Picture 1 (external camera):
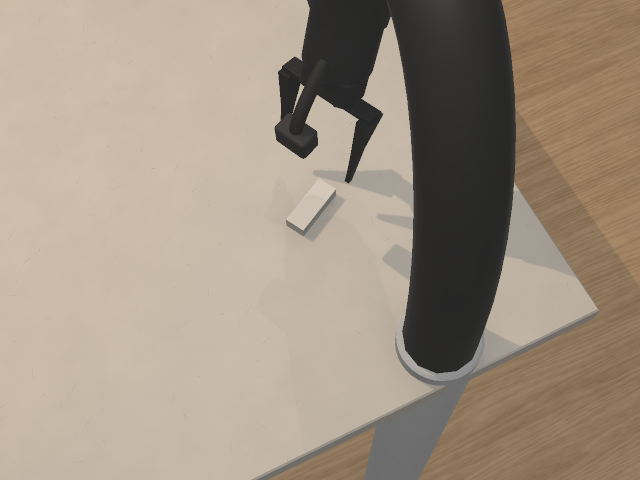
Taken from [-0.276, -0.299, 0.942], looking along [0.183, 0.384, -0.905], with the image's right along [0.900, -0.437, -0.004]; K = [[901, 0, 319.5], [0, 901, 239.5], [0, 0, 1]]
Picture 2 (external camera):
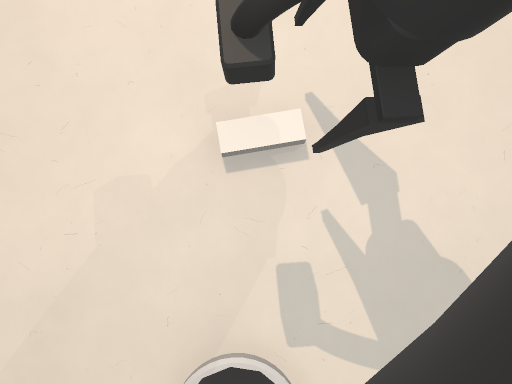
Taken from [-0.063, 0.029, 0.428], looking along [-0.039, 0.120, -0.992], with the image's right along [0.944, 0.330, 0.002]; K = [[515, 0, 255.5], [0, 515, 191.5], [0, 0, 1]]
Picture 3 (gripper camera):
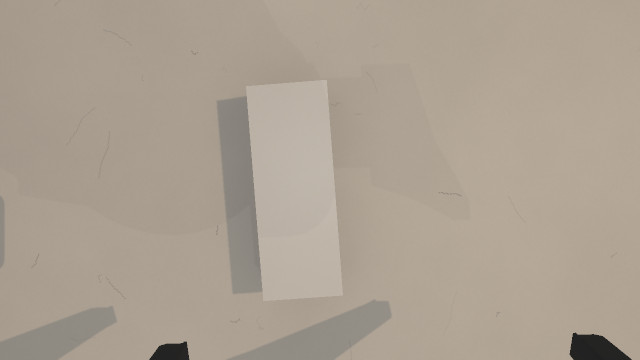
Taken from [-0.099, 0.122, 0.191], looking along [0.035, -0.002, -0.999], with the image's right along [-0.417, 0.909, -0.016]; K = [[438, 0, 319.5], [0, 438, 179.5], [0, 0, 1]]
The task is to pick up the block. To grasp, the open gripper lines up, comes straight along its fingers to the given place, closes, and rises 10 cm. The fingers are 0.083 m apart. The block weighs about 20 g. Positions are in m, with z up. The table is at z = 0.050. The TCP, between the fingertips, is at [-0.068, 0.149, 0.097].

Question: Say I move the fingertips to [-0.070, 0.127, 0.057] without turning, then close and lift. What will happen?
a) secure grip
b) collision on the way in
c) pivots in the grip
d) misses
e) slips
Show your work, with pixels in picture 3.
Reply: Open fingertips: [169, 262] and [437, 255]
Their height above the table: 0.007 m
Way in: clear.
The fingers overlap it by 0.010 m from their tips.
Width at the pads: 0.023 m
Once gripped, the pads press on it head-on.
Weight: about 20 g
Center of mass: [296, 190]
The pads can hold that.
Answer: a

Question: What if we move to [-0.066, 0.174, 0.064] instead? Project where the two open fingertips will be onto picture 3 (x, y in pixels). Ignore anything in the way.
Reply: [300, 347] and [585, 340]
